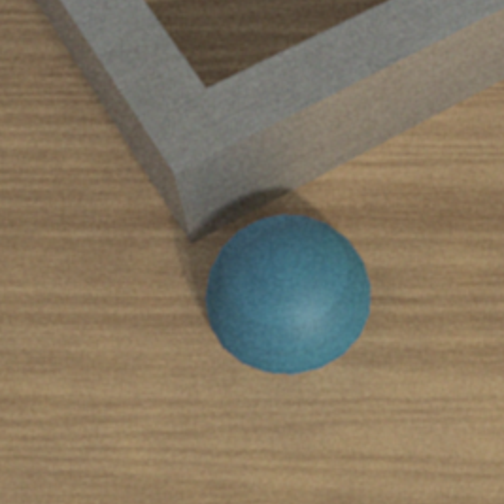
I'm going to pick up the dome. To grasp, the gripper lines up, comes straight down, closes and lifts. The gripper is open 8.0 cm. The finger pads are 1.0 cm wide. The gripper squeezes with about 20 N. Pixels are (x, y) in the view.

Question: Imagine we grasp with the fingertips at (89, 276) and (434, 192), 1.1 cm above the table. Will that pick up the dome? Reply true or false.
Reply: false
